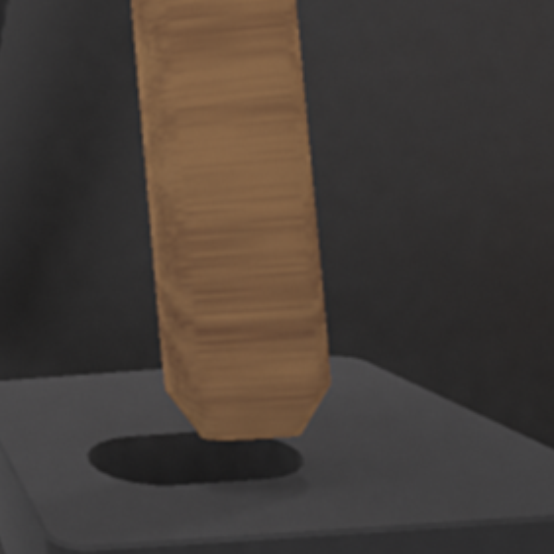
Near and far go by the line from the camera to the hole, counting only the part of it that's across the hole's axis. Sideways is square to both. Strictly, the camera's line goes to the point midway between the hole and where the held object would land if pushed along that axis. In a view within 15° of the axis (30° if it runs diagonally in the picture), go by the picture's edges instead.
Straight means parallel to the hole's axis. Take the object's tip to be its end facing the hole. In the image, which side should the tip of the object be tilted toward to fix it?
Left

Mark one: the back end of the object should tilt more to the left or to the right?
right

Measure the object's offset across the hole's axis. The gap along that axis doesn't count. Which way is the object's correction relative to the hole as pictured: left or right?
Left

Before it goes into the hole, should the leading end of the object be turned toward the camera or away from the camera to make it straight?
away

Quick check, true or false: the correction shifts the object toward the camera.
False

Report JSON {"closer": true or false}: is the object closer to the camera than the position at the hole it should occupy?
{"closer": true}

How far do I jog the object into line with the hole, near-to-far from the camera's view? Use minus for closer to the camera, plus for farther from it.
+2.2 mm
